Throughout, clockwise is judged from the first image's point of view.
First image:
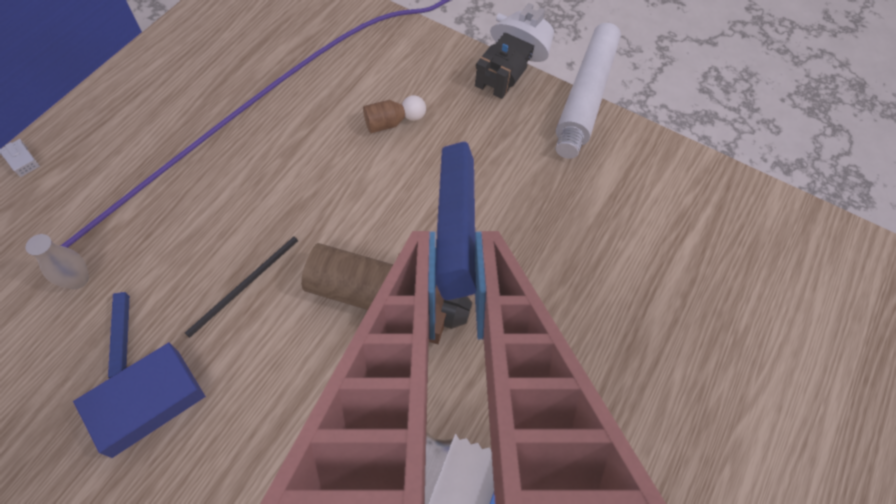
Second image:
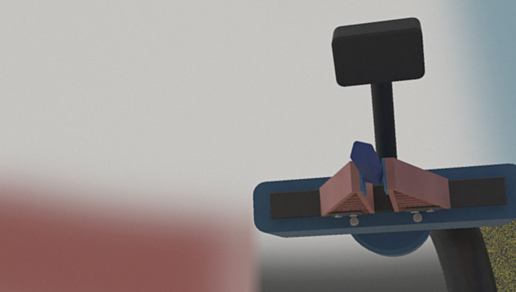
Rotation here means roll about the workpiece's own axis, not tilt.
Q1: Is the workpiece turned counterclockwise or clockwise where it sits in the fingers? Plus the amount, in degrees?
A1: Counterclockwise, 18°
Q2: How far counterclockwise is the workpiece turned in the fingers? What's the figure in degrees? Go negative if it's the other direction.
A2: 18
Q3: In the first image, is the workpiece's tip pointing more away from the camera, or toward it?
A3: Away
